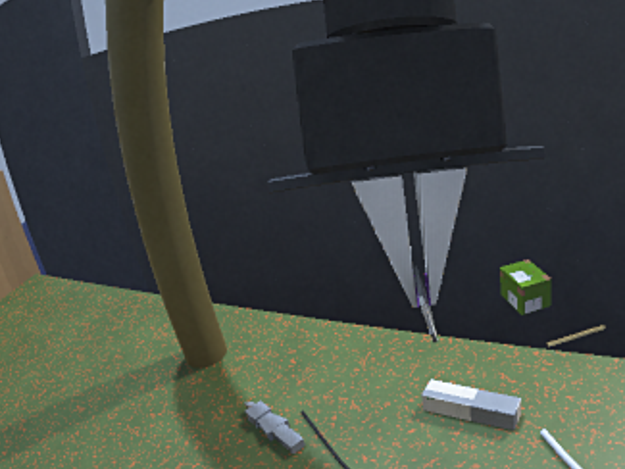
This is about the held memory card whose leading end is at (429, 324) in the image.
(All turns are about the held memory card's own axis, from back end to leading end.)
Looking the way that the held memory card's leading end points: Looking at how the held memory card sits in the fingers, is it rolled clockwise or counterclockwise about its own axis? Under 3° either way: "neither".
Clockwise
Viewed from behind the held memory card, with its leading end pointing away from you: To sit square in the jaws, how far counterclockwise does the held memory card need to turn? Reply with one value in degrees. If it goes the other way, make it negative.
10
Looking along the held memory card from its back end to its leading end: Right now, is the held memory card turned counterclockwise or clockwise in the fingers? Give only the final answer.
Clockwise
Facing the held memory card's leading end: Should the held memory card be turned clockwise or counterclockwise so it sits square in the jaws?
Clockwise
